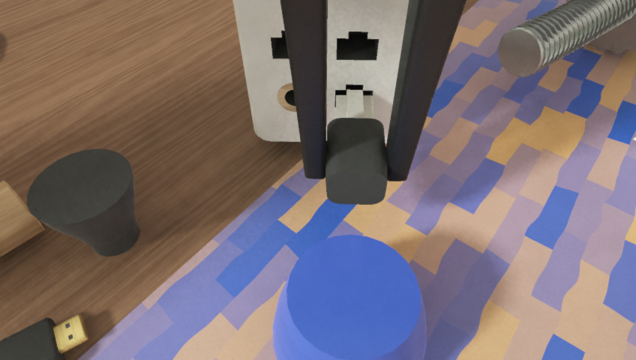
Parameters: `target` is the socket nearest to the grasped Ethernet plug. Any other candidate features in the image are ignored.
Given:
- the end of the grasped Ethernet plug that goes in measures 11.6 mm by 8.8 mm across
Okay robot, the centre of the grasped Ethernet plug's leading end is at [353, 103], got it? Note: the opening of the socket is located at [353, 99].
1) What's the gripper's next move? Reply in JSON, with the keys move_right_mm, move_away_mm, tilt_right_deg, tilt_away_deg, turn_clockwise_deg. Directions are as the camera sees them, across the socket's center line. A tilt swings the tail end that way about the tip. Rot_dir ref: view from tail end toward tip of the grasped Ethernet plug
{"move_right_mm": 0.0, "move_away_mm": 0.2, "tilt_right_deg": 0, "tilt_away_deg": 0, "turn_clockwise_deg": 0}
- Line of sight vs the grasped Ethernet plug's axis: 38.5°
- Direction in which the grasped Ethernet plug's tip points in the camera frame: [0.04, -0.75, 0.66]
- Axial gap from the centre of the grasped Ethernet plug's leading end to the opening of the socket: 2.3 mm
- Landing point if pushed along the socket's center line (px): [353, 98]
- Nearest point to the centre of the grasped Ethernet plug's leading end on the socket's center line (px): [353, 103]
